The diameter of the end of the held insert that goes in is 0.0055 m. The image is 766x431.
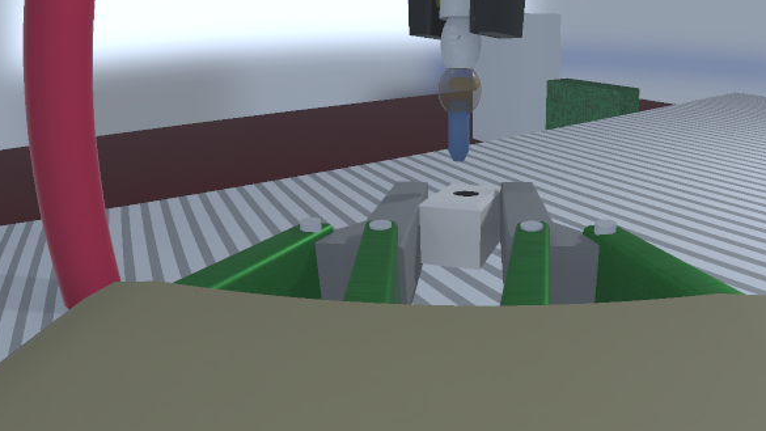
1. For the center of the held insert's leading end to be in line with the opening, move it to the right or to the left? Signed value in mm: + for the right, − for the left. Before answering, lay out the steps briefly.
Tip at (458,160), opening at (466,193)
Gap along the axis ≈ 8.2 mm
Pushed straight in, it lands at (457,191)
Its miss has a component of 8.3 px to the left
Scale that way ≈ 3.8 px/mm
Offset = 8.3 / 3.8 = 2.2 mm
Answer: +2.2
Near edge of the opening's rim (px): (466,196)
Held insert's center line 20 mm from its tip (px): (459,84)
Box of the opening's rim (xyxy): [454, 191, 478, 196]
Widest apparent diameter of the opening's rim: 24 px
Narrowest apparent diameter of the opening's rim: 5 px
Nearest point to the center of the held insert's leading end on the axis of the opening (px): (466,162)
